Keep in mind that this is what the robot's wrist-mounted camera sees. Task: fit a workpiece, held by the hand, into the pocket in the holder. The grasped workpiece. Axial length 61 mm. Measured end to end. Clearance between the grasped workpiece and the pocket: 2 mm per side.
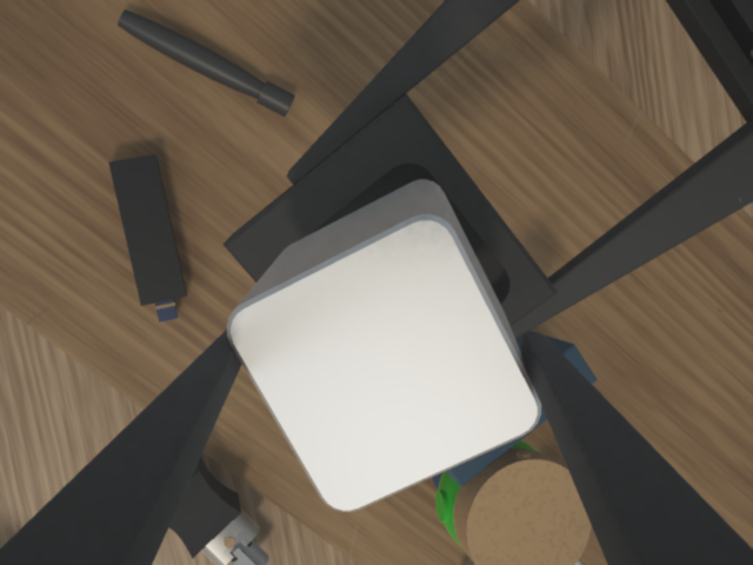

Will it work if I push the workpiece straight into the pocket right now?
No. Tilt the workpiece's rear end 2.3° to the far side, pivoting on its leading end. Turn it 10.9° counterclockwise, as seen from its rear end. Shift the workpiece 1.5 mm right and 2.0 mm to the far side. Then guide it straight in.

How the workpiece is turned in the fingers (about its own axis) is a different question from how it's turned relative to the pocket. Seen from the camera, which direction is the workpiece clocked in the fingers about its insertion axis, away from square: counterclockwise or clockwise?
counterclockwise

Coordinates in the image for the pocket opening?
(398, 275)

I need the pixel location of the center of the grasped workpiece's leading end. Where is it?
(392, 292)

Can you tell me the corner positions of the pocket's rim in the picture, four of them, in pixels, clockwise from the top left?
(274, 261), (413, 151), (521, 289), (383, 389)

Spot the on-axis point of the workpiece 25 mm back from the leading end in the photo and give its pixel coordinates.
(390, 319)

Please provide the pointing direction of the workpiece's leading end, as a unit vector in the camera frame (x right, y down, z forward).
[0.05, -0.23, 0.97]

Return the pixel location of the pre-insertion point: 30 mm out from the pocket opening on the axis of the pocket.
(398, 306)

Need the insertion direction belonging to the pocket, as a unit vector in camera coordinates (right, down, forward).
[0.02, -0.27, 0.96]

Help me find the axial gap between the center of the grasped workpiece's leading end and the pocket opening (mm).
24.4 mm

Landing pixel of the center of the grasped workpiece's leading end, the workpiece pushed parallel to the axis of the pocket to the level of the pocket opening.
(392, 269)

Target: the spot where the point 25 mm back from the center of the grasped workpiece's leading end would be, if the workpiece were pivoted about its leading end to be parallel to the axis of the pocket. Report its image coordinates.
(393, 323)
